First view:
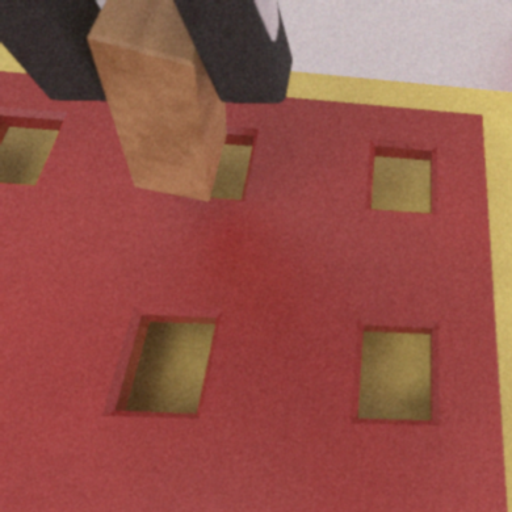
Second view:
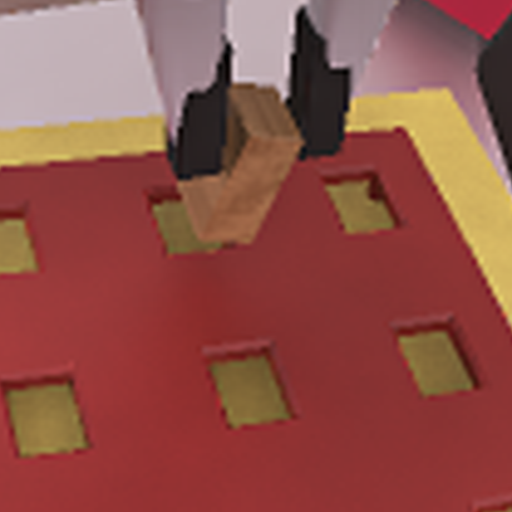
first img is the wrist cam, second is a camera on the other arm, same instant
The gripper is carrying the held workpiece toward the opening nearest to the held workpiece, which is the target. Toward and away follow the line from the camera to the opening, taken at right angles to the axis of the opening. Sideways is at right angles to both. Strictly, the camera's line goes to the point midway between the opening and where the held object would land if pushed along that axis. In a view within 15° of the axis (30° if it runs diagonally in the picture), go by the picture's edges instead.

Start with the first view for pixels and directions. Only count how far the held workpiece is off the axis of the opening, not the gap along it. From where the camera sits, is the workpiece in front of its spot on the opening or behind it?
in front
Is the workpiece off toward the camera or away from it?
toward
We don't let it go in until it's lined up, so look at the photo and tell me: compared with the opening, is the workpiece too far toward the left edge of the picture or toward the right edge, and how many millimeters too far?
Toward the left edge, 5 mm
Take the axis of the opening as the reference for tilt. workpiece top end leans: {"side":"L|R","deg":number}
{"side":"R","deg":11.7}
